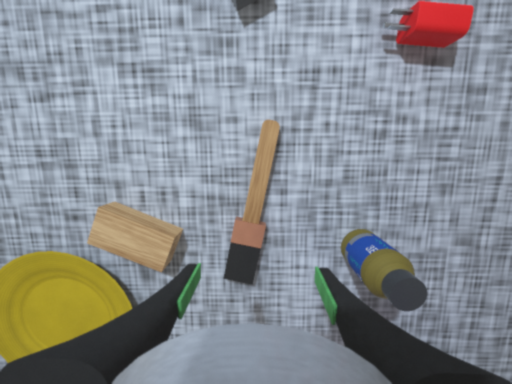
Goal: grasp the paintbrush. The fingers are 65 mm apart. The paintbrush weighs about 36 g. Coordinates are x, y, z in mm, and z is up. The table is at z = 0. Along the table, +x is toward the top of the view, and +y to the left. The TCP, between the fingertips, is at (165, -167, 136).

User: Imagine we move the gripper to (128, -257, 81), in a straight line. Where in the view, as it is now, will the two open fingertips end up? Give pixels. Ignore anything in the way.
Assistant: (328, 280) and (409, 282)

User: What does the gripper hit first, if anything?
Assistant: The bottle

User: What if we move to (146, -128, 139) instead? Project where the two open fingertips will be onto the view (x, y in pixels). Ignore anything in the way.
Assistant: (132, 301) and (245, 305)

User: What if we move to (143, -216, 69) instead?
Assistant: (277, 256) and (353, 258)

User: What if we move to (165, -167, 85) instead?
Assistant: (217, 238) and (300, 240)

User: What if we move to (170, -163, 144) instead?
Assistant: (189, 268) and (310, 272)
